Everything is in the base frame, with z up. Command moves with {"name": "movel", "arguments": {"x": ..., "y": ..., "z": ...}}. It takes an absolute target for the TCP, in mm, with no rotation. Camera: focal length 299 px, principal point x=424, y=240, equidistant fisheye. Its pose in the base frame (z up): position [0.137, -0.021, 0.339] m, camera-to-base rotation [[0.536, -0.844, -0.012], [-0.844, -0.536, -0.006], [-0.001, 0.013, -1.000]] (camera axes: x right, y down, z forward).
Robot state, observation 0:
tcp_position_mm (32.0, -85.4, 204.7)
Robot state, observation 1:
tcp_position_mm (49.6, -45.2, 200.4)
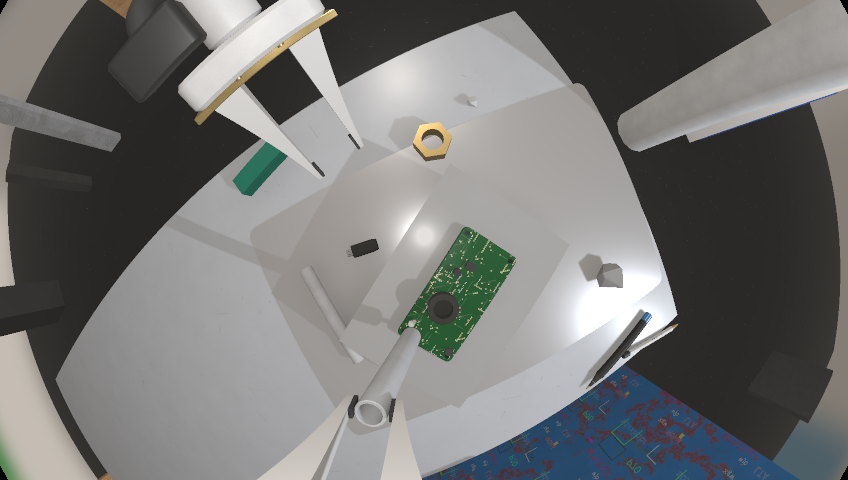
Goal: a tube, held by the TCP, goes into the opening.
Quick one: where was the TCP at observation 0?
(32.0, -85.4, 204.7)

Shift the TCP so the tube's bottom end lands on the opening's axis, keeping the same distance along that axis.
{"name": "movel", "arguments": {"x": 85.0, "y": -56.0, "z": 200.4}}

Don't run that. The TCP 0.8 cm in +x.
{"name": "movel", "arguments": {"x": 57.6, "y": -45.2, "z": 200.4}}
